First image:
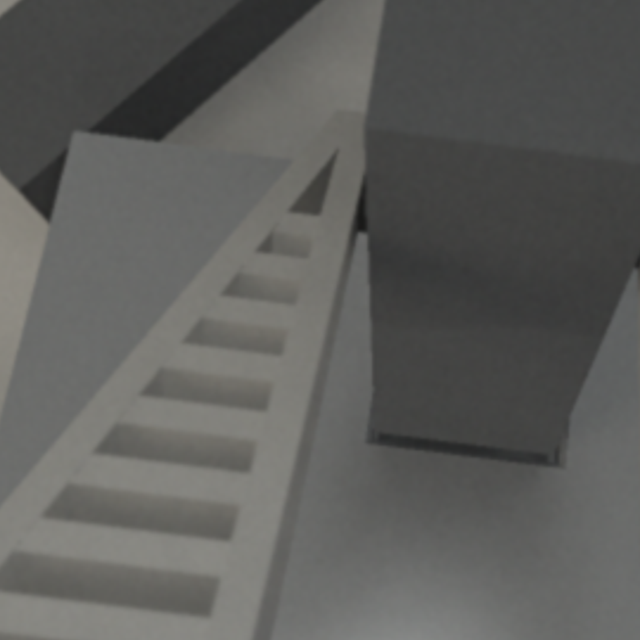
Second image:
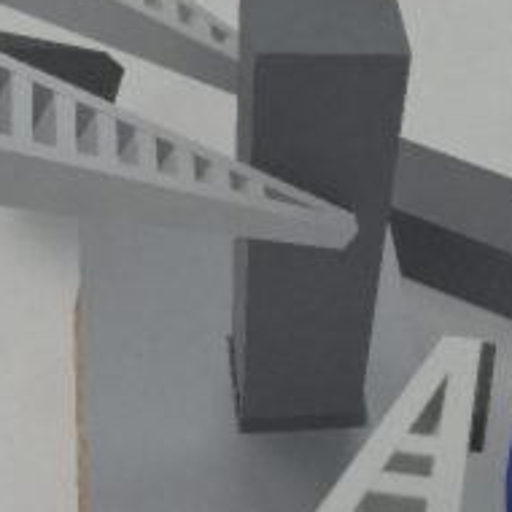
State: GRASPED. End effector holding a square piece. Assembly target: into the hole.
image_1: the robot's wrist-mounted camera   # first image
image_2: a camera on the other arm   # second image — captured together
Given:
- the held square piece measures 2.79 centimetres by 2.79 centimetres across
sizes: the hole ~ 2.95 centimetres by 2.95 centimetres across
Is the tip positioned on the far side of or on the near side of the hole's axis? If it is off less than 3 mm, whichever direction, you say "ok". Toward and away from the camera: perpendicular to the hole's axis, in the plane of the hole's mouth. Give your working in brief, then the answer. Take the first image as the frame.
The first image: tip at (474, 358), hole at (476, 360)
The second image: tip at (295, 370), hole at (297, 380)
Let g be the gap along the axis, d the offset away from the first image's camera, and s the offset to the right in the first image
s ≈ -0.5 mm
In the first image it looks 0.3 mm out along the axis: 0.31 g + 0.95 d = 0.3
In the second image it looks 2.2 mm out along the axis: 0.64 g + 0.08 d - 0.76 s = 2.2
Solving: g = 2.9 mm, d = -0.6 mm
Answer: ok
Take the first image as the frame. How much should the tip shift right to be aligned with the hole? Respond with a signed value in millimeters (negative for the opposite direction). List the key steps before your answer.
Tip at (474, 358), hole at (476, 360)
Gap along the axis ≈ 3.0 mm
Pushed straight in, it lands at (473, 363)
Its miss has a component of 3.0 px left
Scale that way ≈ 6.24 px/mm
Offset = 3.0 / 6.24 = 0.5 mm
Answer: 0.5
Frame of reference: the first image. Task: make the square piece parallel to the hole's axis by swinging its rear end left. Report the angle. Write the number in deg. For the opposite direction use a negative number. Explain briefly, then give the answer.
Tip at (474, 358)
50 mm back along its center line: (496, 234)
If it were straight, that would be at (498, 235)
The difference has a component of 1.7 px left
At about 7.95 px/mm, that's 1.7 / 7.95 = 0.2 mm
Its rear end leans asin(0.2 / 50) = 0° that way
Answer: 0
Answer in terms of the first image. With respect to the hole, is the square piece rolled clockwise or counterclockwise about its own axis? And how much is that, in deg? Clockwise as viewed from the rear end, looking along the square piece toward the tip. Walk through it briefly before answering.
Across its tip, its midline runs from (386, 346) to (561, 369)
Matched to the hole, that would run from (386, 346) to (561, 369)
So it's rolled about 0°
Answer: 0°
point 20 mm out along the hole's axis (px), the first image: (485, 318)
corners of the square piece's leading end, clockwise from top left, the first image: (398, 265), (569, 287), (553, 454), (374, 432)
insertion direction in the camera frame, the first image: [-0.06, 0.39, 0.92]
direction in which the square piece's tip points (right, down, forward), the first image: [-0.06, 0.39, 0.92]
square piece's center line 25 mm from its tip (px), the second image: (300, 299)
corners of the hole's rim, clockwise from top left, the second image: (230, 337), (349, 332), (365, 424), (241, 431)
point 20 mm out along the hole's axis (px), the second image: (301, 324)
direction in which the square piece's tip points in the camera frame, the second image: [-0.16, 0.61, 0.78]
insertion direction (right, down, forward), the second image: [-0.16, 0.61, 0.78]
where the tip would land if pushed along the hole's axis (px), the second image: (294, 378)
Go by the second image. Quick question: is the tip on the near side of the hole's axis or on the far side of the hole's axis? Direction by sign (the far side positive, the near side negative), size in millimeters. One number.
0.4
